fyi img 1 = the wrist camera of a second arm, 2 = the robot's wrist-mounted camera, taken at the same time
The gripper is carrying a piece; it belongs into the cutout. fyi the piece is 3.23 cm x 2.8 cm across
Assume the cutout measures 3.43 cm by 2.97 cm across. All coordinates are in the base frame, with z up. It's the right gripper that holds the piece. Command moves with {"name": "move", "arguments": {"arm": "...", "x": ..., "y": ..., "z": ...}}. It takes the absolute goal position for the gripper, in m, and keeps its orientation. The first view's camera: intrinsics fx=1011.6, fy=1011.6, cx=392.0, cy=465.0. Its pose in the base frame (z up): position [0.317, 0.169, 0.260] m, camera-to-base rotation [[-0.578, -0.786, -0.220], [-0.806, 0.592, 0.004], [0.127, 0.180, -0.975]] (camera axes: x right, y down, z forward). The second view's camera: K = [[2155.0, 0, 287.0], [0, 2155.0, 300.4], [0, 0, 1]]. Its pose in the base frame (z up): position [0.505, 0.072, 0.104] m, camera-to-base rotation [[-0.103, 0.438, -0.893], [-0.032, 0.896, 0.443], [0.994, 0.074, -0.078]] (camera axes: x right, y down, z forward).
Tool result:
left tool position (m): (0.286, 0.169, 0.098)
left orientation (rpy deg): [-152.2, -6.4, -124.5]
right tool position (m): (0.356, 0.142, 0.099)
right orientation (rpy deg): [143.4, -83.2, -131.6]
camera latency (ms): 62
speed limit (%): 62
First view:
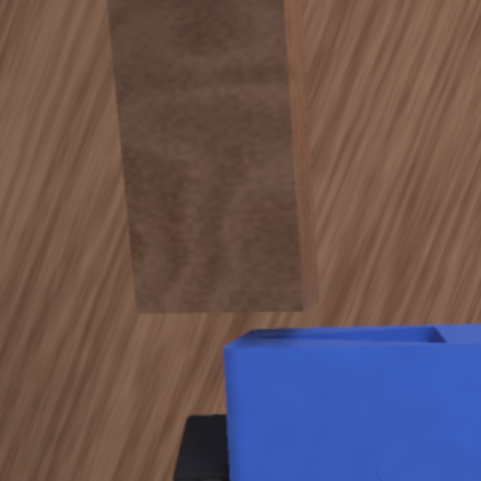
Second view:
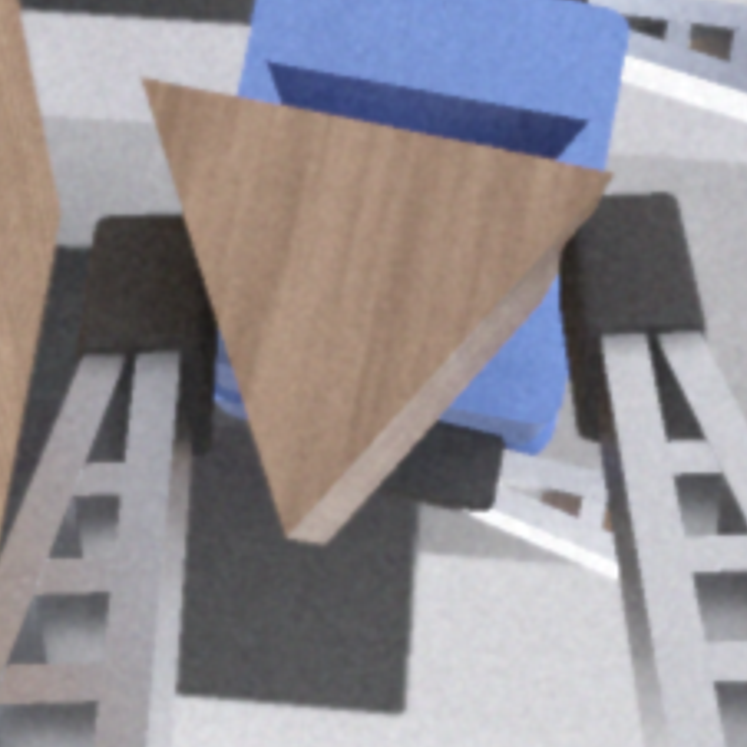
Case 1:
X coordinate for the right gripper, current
0.356 m
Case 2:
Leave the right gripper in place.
{"name": "move", "arguments": {"arm": "right", "x": 0.356, "y": 0.142, "z": 0.099}}
